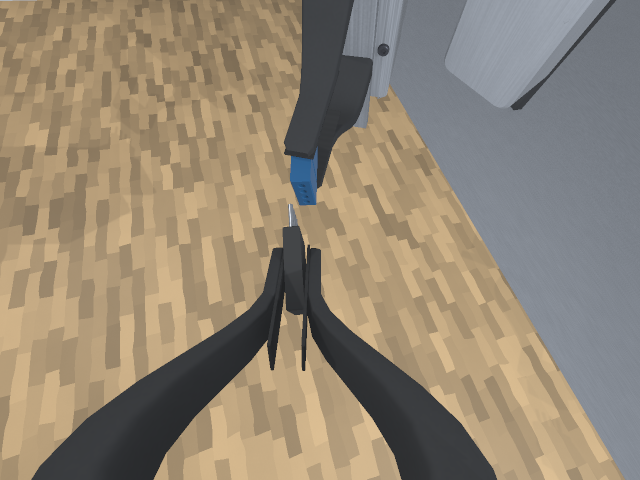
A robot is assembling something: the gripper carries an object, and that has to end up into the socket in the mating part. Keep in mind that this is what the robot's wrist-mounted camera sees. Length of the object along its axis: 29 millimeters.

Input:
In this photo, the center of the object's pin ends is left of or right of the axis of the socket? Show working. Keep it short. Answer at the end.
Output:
Tip at [293, 212], socket at [304, 194]
Gap along the axis ≈ 6.4 mm
Pushed straight in, it lands at [294, 193]
Its miss has a component of 10.3 px left
Scale that way ≈ 3.28 px/mm
Offset = 10.3 / 3.28 = 3.1 mm
Final answer: Left
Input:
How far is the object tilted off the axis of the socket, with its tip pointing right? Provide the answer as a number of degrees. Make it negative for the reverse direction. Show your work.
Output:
Tip at [293, 212]
20 mm back along its center line: [297, 279]
If it were straight, that would be at [289, 279]
The difference has a component of 7.2 px right
At about 3.66 px/mm, that's 7.2 / 3.66 = 2.0 mm
Its tail end leans asin(2.0 / 20) = 6° that way, so its tip points left
Final answer: -6
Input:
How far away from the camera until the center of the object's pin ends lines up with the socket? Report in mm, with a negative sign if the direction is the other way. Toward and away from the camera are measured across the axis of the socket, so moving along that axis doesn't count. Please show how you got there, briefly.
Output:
Tip at [293, 212], socket at [304, 194]
Gap along the axis ≈ 6.4 mm
Pushed straight in, it lands at [294, 193]
Its miss has a component of 0.8 px toward the camera
Scale that way ≈ 1.5 px/mm
Offset = 0.8 / 1.5 = 0.5 mm
Final answer: 0.5
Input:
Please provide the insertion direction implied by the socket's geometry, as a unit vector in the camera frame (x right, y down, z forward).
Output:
[0.02, -0.95, 0.30]
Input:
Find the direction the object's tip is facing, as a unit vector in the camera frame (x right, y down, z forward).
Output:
[-0.09, -0.94, 0.33]
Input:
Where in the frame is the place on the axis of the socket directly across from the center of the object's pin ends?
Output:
[303, 213]
